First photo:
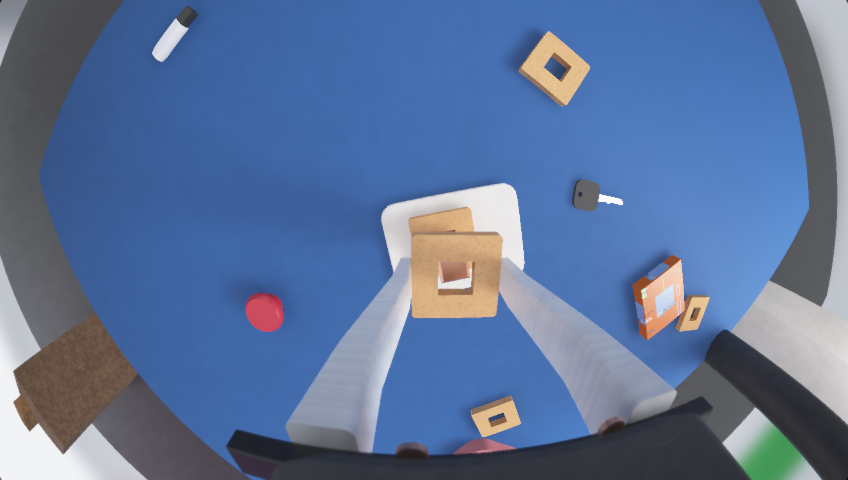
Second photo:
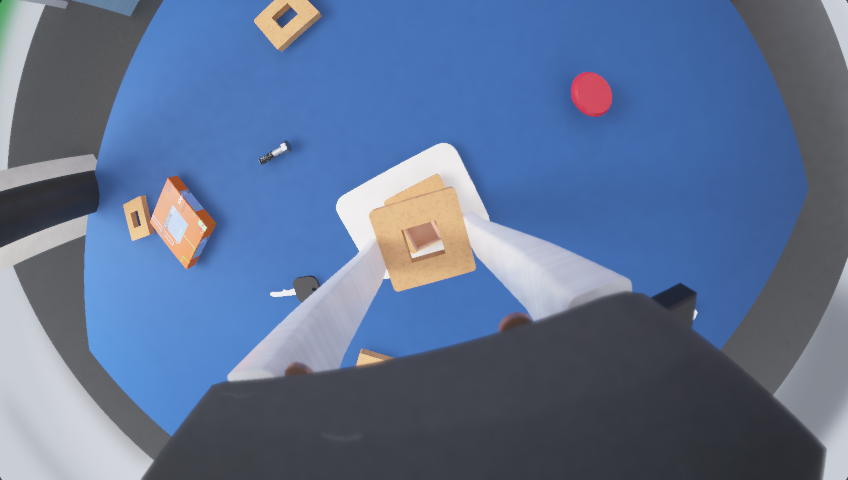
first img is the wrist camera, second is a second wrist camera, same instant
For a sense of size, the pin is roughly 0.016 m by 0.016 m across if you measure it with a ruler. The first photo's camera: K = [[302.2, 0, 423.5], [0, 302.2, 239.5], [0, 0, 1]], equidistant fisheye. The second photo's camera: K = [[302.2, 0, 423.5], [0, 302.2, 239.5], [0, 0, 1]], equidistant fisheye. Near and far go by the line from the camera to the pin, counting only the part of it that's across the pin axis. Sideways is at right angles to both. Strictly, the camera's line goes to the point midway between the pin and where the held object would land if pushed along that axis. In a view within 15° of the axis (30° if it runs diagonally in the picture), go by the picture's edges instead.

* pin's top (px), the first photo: (453, 267)
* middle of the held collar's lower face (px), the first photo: (454, 272)
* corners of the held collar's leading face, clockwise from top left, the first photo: (411, 231), (499, 231), (492, 309), (412, 310)
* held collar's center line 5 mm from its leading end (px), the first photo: (455, 276)
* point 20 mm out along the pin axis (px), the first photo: (459, 282)
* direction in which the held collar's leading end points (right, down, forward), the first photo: [0.00, -0.26, 0.97]
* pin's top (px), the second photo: (422, 232)
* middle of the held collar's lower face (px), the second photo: (423, 237)
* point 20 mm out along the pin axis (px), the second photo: (420, 243)
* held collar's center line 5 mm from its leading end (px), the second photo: (423, 240)
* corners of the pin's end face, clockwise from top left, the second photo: (405, 227), (427, 216), (438, 237), (417, 248)
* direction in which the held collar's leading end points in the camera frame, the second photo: [0.00, -0.26, 0.97]
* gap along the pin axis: 9.2 mm
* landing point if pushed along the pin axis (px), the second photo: (424, 233)
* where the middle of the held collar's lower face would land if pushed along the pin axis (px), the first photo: (452, 266)

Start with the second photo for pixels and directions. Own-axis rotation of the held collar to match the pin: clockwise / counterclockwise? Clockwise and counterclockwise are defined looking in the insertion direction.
counterclockwise

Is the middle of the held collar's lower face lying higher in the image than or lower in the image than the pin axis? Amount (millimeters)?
0.4 mm lower

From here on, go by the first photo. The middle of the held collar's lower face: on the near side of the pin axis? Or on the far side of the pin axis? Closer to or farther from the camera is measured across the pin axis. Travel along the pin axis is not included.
near side

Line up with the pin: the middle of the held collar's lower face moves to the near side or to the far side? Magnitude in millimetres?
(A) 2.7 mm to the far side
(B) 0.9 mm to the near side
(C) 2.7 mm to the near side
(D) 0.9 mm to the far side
D
